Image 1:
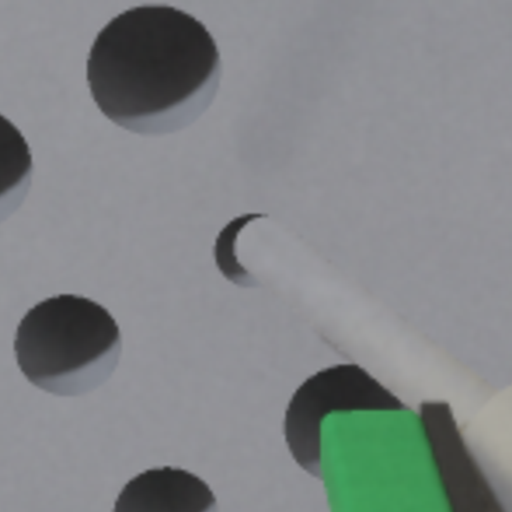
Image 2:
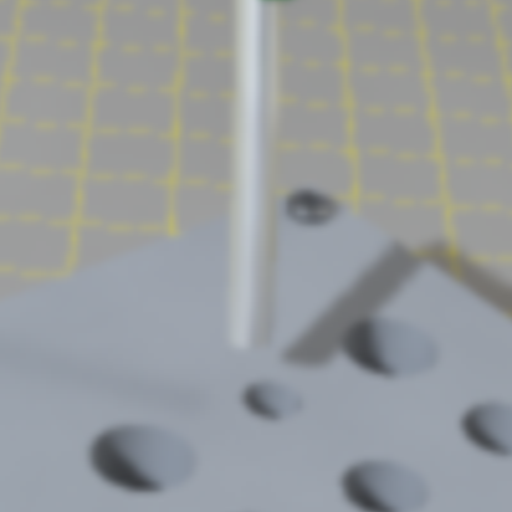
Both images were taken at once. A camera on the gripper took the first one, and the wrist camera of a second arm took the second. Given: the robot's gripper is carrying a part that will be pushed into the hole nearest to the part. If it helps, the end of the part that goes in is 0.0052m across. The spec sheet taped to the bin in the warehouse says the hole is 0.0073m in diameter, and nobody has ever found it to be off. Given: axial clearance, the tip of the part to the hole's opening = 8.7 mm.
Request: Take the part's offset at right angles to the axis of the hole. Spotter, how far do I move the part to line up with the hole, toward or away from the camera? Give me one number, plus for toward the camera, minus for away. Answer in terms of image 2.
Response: -0.9 mm

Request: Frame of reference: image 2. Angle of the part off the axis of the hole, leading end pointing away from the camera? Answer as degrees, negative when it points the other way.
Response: -19

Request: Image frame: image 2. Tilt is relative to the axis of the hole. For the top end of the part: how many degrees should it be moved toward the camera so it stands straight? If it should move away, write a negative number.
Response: +19°

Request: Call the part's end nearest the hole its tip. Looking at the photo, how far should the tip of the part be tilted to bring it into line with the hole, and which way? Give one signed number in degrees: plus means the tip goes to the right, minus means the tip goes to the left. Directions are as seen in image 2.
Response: -5°

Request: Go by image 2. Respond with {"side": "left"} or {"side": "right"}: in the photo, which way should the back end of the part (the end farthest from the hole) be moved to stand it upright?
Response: {"side": "right"}
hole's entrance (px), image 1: [253, 251]
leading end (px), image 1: [261, 244]
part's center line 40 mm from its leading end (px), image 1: [477, 419]
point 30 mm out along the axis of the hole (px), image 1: [277, 375]
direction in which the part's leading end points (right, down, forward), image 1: [-0.33, -0.23, 0.91]
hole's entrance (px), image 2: [272, 399]
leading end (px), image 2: [249, 341]
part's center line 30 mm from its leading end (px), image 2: [257, 86]
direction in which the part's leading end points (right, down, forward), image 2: [0.00, 0.97, 0.25]
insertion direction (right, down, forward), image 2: [-0.03, 0.83, 0.55]
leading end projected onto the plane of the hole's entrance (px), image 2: [242, 400]
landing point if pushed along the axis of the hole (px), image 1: [255, 213]
